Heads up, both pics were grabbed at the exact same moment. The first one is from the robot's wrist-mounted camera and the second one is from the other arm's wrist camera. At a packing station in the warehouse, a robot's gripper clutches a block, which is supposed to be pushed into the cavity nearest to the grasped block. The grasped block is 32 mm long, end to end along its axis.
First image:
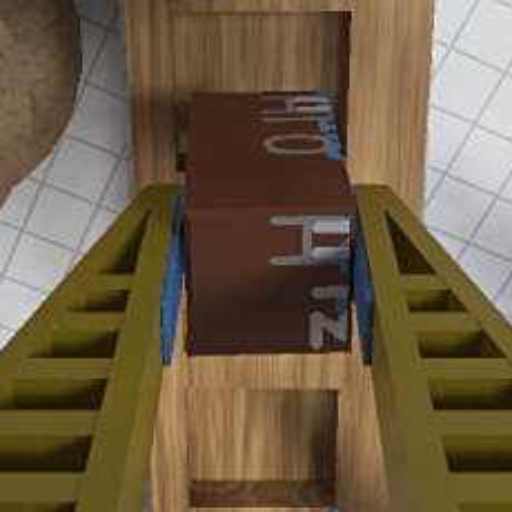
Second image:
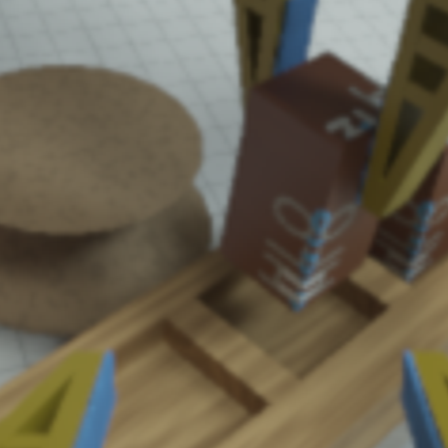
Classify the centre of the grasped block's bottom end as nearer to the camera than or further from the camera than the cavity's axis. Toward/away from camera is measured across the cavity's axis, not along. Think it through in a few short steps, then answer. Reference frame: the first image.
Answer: The first image: leading end at [258, 151], cavity at [261, 94]
The second image: leading end at [290, 262], cavity at [293, 302]
Let g be the gap along the axis, d the offset away from the first image's camera, and s the offset to the right in the first image
s ≈ -0.2 mm
In the first image it looks 7.0 mm out along the axis: 0.39 g + 0.92 d = 7.0
In the second image it looks 6.1 mm out along the axis: 0.69 g - 0.6 d - 0.4 s = 6.1
Solving: g = 11.2 mm, d = 2.9 mm
So: Further
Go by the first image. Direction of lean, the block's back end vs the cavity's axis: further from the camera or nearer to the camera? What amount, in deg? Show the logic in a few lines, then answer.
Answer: Leading end at [258, 151]
30 mm back along its center line: [269, 276]
If it were straight, that would be at [256, 285]
The difference has a component of 9.7 px nearer to the camera
At about 8.7 px/mm, that's 9.7 / 8.7 = 1.1 mm
Its back end leans asin(1.1 / 30) = 2° that way, so its leading end points further from the camera
So: 2° nearer
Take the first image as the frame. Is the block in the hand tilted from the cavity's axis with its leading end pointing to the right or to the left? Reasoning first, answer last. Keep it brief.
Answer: Leading end at [258, 151]
30 mm back along its center line: [269, 276]
If it were straight, that would be at [256, 285]
The difference has a component of 12.4 px to the right
At about 10.21 px/mm, that's 12.4 / 10.21 = 1.2 mm
Its back end leans asin(1.2 / 30) = 2° that way, so its leading end points to the left
So: Left
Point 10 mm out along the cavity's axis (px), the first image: [260, 126]
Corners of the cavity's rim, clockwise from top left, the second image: [194, 297], [288, 234], [391, 307], [300, 381]
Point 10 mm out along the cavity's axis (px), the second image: [302, 259]
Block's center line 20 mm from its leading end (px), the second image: [316, 163]
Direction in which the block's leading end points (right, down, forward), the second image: [-0.17, 0.70, 0.69]
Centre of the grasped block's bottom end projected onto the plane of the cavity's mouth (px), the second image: [281, 310]
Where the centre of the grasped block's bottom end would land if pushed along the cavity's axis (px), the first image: [259, 114]
